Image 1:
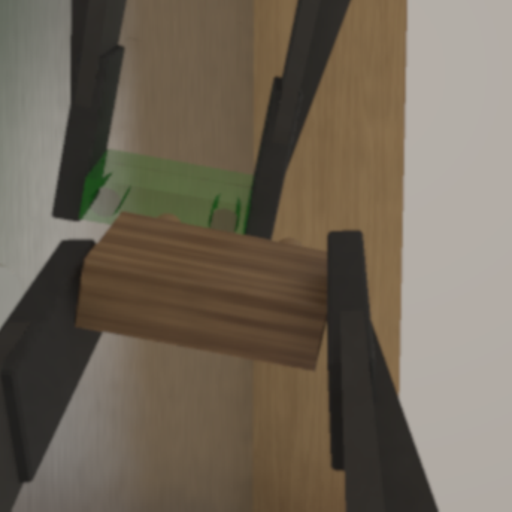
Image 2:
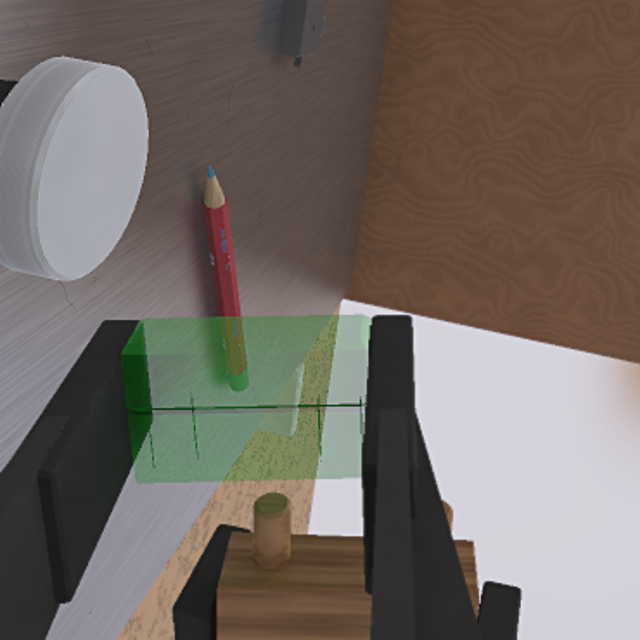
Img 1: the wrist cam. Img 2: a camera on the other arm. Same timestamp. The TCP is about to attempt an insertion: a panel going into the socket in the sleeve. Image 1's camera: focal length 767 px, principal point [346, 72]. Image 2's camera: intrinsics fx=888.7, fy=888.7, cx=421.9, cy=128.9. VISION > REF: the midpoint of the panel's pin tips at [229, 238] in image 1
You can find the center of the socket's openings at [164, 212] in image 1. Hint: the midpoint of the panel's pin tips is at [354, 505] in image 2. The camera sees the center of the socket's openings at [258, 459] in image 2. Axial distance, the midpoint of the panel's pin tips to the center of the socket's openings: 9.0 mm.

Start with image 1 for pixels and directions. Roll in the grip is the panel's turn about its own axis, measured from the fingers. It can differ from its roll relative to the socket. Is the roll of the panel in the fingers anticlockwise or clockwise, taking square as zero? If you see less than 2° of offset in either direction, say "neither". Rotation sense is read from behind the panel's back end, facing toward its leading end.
clockwise

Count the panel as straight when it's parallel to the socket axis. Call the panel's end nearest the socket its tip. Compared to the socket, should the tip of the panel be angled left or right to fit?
Left.

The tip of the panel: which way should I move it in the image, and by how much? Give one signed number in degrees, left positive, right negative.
4°
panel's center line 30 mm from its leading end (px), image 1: [206, 302]
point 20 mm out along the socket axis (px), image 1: [150, 249]
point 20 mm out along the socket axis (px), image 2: [266, 560]
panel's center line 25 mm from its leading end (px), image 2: [348, 625]
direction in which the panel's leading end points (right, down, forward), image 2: [0.06, -0.96, -0.29]
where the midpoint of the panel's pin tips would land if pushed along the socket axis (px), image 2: [352, 459]
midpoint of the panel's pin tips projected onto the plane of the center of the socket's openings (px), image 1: [231, 222]

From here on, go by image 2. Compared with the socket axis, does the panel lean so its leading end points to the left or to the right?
right

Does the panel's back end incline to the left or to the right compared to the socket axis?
left
